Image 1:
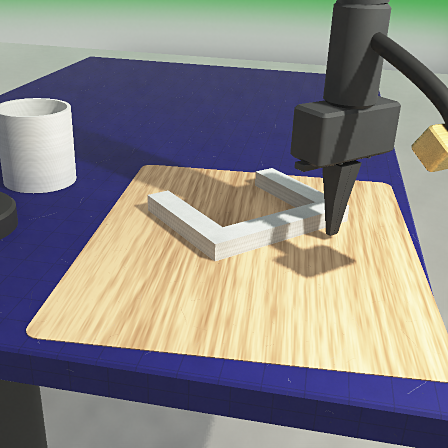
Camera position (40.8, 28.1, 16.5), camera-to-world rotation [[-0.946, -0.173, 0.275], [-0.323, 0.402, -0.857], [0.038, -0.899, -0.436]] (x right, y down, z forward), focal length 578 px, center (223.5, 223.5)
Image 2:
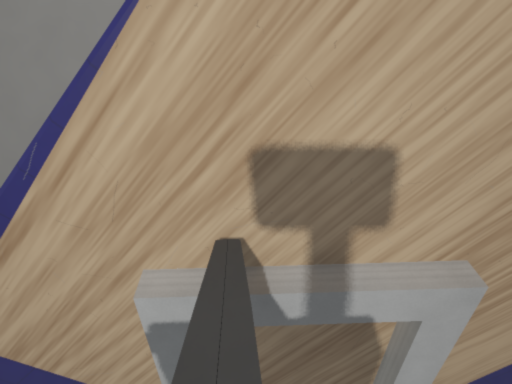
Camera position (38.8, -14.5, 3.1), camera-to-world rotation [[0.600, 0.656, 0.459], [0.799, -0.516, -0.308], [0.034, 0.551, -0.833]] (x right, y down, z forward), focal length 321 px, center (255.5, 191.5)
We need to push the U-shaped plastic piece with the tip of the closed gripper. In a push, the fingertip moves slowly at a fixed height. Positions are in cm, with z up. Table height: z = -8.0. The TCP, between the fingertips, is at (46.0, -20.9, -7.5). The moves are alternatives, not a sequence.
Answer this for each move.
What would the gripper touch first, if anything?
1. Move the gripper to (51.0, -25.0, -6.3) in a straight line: The U-shaped plastic piece
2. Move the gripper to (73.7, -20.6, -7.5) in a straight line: The U-shaped plastic piece
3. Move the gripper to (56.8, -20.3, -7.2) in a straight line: The U-shaped plastic piece
